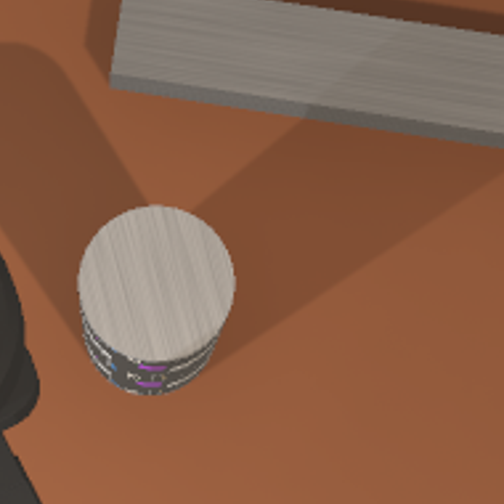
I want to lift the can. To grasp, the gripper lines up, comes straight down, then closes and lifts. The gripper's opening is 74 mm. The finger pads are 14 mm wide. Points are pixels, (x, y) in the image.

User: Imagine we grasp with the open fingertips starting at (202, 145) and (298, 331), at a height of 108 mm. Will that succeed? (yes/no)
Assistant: no
